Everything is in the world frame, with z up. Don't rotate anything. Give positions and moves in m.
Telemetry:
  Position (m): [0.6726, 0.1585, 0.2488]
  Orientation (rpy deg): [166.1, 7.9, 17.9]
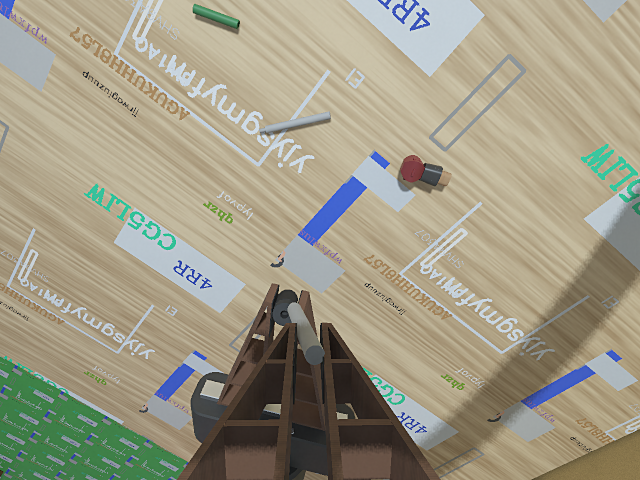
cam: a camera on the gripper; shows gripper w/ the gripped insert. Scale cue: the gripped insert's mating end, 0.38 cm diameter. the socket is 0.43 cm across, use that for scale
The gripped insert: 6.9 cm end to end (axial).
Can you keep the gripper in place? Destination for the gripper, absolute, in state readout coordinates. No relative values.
[0.6726, 0.1585, 0.2488]
